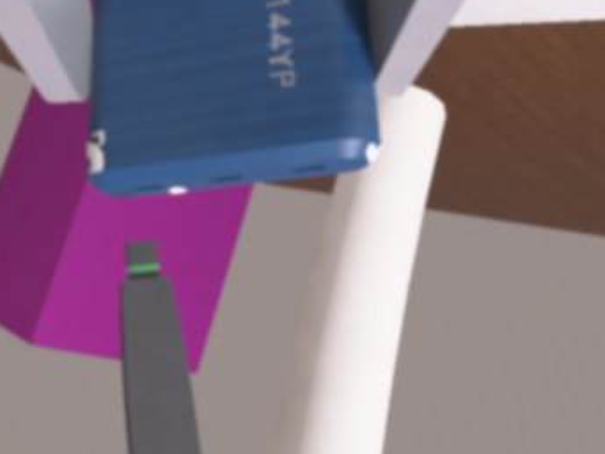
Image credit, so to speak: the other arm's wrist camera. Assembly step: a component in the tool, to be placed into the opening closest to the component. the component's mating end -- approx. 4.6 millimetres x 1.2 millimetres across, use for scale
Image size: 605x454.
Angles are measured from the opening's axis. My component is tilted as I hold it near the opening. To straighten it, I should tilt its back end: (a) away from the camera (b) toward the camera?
a
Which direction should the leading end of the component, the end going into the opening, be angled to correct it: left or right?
right
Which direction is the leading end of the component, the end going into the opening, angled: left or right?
left
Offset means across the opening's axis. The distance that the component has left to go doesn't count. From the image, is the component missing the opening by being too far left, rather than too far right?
Yes
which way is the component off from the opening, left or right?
left
